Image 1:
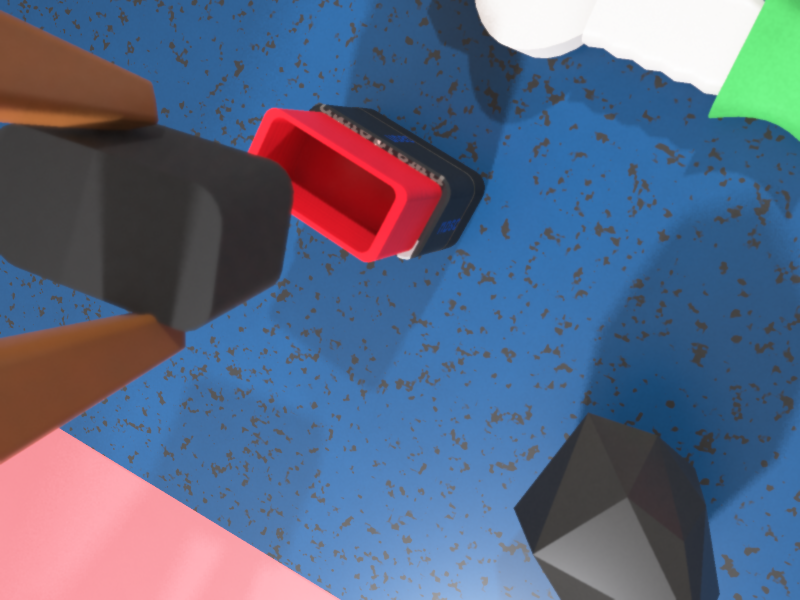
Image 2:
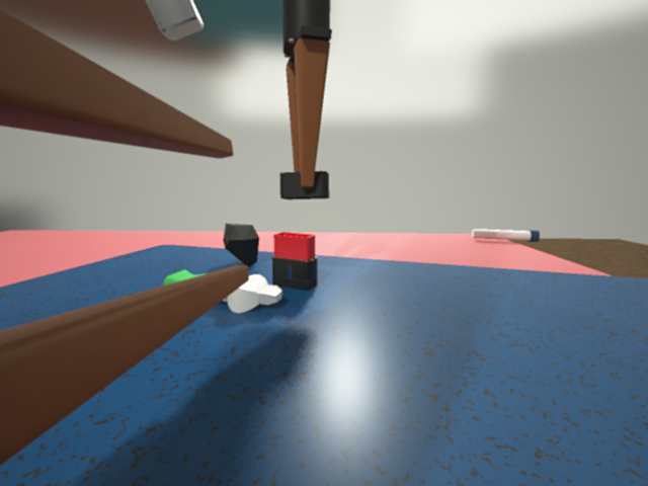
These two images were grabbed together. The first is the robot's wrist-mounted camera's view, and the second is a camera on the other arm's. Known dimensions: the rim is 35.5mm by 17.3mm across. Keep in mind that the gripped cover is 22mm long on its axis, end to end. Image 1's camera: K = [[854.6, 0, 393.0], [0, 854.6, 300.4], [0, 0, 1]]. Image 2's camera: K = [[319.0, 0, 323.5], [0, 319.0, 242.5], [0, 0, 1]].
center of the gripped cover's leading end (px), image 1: [183, 199]
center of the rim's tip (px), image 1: [320, 184]
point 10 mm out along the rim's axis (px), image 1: [296, 186]
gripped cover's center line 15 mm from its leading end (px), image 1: [127, 218]
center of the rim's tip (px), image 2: [294, 234]
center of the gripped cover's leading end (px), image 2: [305, 198]
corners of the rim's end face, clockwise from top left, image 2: [272, 234], [282, 231], [316, 234], [308, 237]
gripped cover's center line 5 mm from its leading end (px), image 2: [305, 192]
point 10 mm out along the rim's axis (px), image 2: [294, 223]
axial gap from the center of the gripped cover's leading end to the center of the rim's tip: 32.3 mm
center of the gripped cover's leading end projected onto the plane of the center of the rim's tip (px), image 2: [305, 234]
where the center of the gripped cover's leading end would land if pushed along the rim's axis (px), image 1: [278, 191]

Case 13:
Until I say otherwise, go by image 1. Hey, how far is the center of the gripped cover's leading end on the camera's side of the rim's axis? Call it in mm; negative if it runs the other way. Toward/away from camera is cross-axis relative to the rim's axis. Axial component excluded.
-9.9

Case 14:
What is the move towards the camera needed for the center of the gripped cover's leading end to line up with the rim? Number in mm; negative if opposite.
9.9

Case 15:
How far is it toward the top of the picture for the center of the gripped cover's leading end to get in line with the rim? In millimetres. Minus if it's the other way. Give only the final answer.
0.8

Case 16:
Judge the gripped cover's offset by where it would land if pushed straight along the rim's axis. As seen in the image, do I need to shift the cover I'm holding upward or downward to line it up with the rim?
upward

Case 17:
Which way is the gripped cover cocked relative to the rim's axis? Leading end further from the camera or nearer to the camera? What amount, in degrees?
0.2° nearer

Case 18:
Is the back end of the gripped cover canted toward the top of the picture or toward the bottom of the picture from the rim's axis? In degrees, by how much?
8.1° down

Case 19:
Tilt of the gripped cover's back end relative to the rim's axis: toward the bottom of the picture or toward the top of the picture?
down

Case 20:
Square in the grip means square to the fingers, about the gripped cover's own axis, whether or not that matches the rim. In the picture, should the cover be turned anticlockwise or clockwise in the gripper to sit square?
anticlockwise

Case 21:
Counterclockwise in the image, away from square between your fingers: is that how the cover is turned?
No

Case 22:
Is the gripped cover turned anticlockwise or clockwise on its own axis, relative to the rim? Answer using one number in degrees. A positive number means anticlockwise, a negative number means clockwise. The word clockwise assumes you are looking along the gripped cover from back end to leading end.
13.8

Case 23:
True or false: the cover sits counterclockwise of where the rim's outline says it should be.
True.

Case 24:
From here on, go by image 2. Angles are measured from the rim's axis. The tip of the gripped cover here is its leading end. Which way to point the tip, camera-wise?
Away from the camera.

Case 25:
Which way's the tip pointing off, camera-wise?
Toward the camera.
